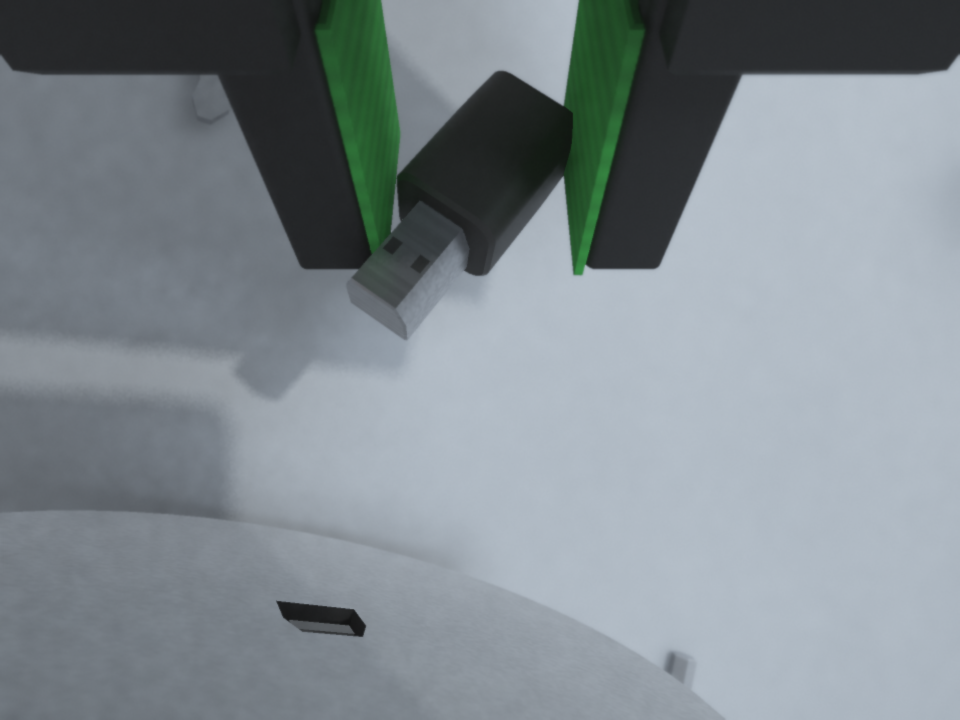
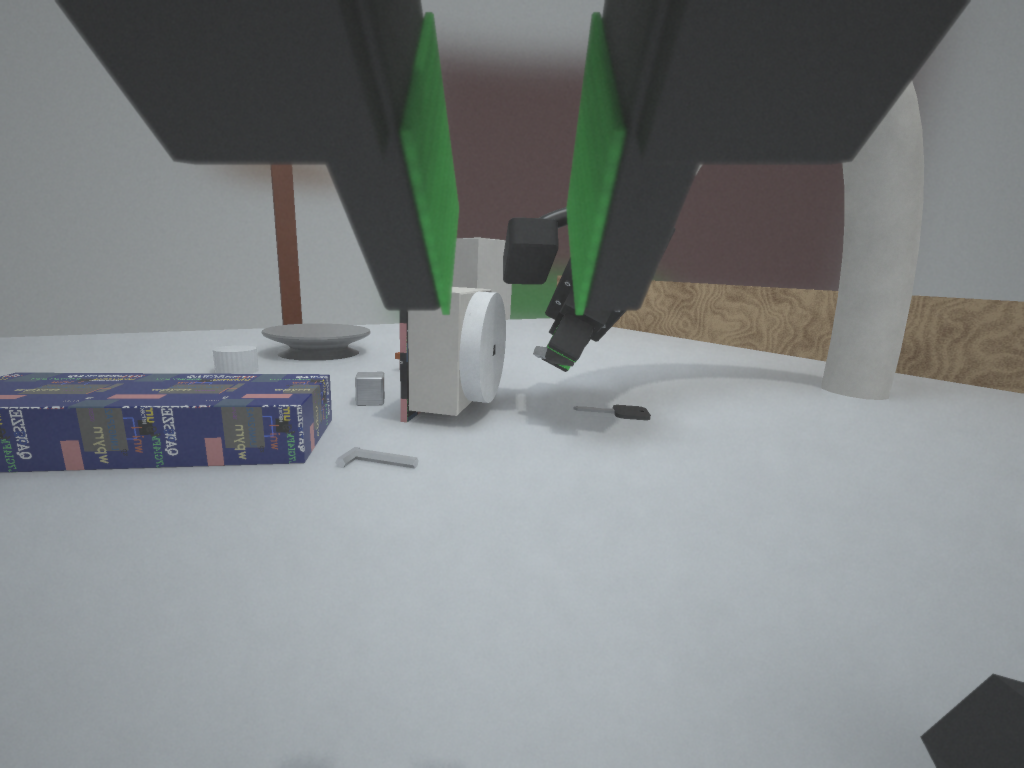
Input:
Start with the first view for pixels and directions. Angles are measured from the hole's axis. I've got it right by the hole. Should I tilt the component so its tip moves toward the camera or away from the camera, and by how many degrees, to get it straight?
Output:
Tip away from the camera, 7°
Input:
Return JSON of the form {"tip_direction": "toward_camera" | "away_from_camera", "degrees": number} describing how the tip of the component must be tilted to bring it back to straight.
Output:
{"tip_direction": "away_from_camera", "degrees": 7}
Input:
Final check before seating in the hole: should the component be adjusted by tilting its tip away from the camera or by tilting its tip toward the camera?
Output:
It should be adjusted by tilting its tip 7° away from the camera.
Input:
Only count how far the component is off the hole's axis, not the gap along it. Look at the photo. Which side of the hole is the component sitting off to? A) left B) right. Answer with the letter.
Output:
A
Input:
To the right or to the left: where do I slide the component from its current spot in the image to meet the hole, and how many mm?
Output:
To the right, 4 mm
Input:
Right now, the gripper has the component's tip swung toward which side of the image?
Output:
Left
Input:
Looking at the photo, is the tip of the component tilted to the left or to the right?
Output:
To the left.
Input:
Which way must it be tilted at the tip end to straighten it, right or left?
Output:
right
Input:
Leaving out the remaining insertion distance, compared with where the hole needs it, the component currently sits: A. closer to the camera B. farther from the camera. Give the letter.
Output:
A
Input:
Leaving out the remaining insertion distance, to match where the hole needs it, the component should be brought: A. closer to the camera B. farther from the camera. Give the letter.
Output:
B
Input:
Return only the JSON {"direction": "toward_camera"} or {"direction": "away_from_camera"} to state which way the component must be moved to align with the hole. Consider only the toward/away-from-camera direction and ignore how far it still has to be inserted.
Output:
{"direction": "away_from_camera"}
